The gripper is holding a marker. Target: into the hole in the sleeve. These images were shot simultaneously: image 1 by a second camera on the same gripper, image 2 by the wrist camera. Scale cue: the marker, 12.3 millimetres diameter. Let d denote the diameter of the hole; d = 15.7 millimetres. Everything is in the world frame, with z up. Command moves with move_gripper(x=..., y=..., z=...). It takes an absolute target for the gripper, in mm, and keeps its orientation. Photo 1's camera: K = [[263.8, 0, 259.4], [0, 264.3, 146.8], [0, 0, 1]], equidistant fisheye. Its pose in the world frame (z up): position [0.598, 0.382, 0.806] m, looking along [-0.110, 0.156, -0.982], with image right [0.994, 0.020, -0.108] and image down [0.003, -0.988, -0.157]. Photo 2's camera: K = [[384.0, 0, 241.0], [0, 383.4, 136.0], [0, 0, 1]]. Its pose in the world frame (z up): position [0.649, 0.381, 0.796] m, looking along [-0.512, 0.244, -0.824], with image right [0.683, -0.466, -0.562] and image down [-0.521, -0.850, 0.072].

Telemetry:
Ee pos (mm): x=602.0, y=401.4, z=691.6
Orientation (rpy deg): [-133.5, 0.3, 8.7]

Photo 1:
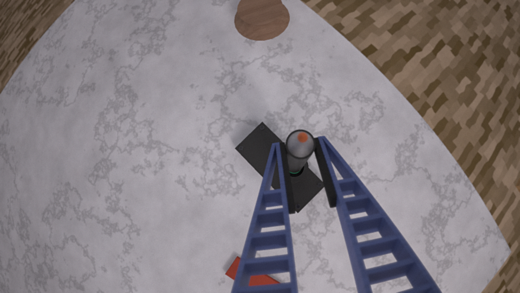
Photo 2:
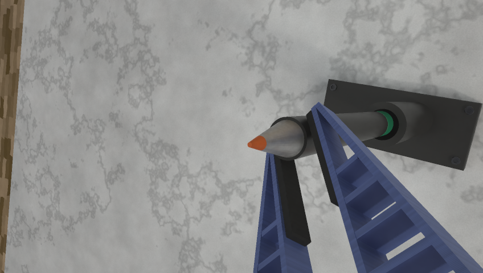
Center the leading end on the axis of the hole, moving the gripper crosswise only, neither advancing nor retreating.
move_gripper(x=602.1, y=400.6, z=691.6)

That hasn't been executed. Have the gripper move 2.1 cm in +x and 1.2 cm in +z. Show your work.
Now at x=602.0, y=401.4, z=691.6
Move by x=21.0, y=0.0, z=12.0
x: 602.0 + 21.0 = 623.0
y: 401.4 + 0.0 = 401.4
z: 691.6 + 12.0 = 703.6
Answer: move_gripper(x=623.0, y=401.4, z=703.6)
